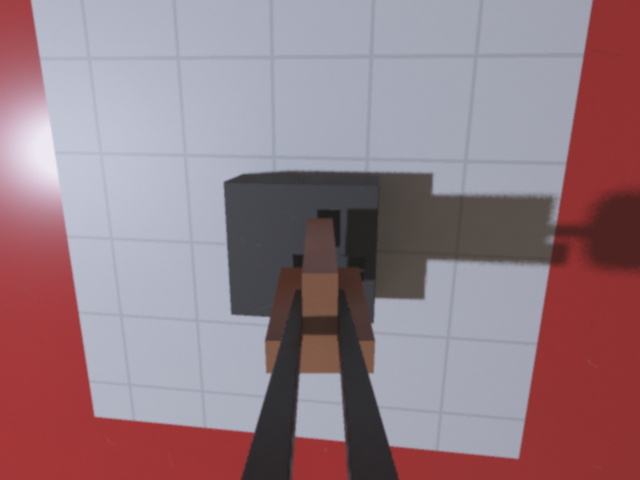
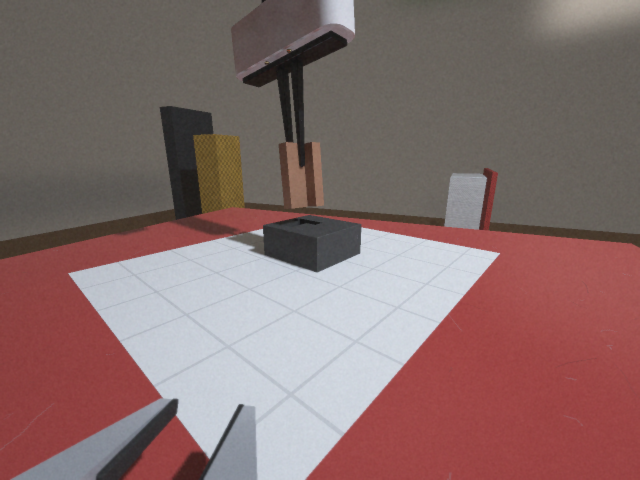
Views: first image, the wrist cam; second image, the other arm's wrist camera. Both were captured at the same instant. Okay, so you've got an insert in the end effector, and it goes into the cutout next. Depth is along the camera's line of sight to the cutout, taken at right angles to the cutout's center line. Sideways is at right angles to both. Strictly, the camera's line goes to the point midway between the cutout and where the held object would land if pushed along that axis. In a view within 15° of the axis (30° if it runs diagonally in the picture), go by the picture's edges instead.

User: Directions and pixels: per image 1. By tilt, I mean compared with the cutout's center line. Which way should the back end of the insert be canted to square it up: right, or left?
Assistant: It should be canted left.
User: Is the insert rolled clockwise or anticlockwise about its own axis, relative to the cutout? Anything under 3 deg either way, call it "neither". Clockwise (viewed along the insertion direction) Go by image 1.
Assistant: neither
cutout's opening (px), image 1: (328, 245)
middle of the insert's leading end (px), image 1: (320, 256)
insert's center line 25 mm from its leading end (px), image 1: (320, 275)
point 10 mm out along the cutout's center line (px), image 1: (326, 251)
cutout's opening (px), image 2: (299, 223)
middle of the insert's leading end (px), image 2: (300, 207)
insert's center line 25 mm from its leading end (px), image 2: (298, 184)
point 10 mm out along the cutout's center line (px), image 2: (299, 214)
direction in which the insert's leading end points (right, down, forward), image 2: [0.07, 0.98, 0.17]
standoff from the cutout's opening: 18.9 mm
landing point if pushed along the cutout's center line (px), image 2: (300, 223)
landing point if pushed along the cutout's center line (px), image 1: (324, 245)
